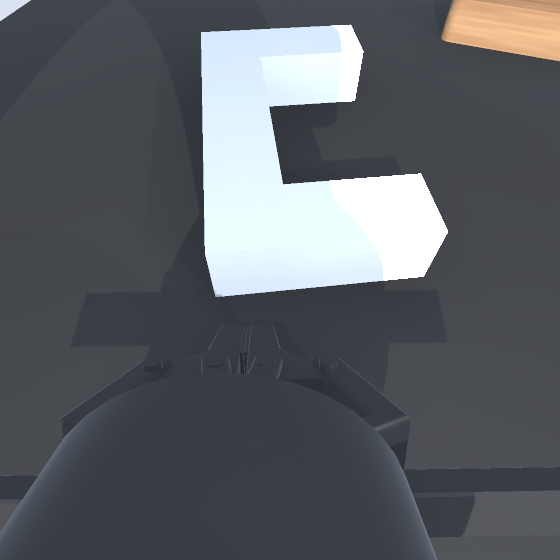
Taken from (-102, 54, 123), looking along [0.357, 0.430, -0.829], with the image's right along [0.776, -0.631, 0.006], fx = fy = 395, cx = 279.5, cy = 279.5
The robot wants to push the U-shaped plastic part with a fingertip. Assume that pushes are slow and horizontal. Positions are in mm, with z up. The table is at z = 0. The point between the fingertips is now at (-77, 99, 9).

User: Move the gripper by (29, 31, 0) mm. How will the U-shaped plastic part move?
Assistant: It slides along with almost no turn.

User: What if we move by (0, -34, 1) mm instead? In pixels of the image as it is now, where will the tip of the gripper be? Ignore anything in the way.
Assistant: (322, 439)

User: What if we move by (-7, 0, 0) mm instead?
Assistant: (230, 364)

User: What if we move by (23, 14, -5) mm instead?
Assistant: (277, 290)
